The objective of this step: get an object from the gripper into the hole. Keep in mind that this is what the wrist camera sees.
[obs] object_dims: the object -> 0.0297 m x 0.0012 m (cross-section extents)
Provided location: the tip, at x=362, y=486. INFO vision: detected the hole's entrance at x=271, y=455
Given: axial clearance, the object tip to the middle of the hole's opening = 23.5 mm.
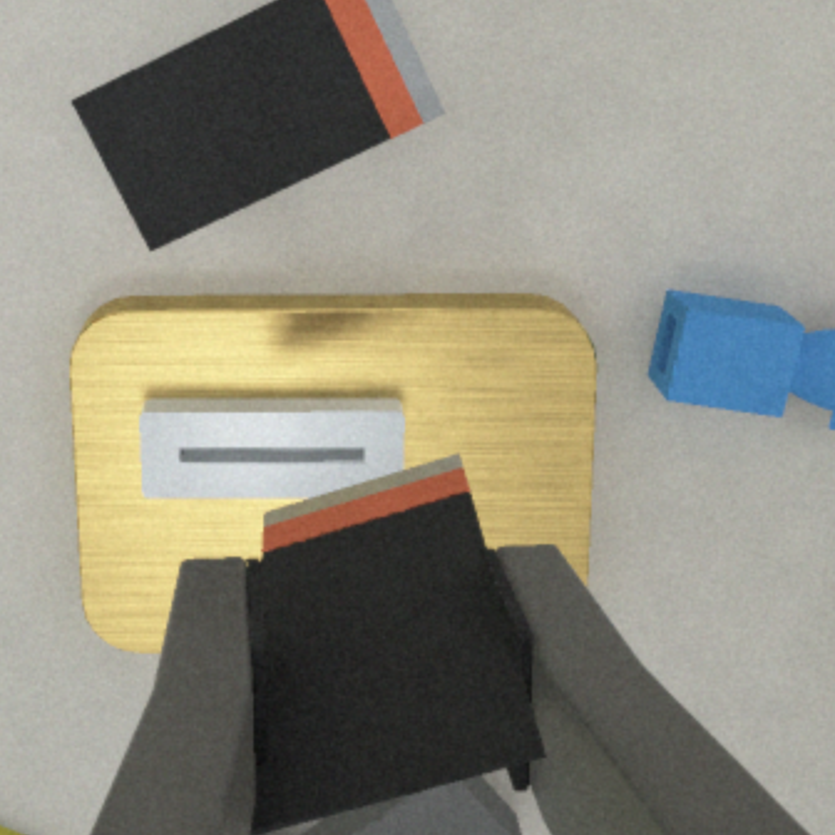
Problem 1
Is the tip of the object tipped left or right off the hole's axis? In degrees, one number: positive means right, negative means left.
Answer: 1
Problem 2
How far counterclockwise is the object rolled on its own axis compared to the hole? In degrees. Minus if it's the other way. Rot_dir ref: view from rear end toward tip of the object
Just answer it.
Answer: 19
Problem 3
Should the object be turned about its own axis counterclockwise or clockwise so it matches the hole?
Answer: Clockwise
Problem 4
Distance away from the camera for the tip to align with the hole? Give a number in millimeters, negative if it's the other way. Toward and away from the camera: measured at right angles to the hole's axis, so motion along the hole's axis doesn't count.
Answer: 7
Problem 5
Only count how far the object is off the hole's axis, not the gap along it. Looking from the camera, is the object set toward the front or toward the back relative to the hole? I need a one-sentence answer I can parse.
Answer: It is set toward the front.
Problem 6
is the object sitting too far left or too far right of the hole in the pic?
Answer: too far right
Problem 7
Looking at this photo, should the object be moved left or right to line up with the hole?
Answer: It should be moved left.
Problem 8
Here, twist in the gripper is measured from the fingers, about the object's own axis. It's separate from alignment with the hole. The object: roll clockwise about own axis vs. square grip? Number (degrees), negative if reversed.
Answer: -19
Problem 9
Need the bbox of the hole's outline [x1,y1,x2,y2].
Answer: [179, 448, 364, 462]
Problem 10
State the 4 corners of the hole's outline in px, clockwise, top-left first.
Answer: x=179, y=449, x=364, y=448, x=364, y=462, x=180, y=462
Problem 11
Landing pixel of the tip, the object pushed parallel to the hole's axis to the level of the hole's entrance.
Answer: x=353, y=414
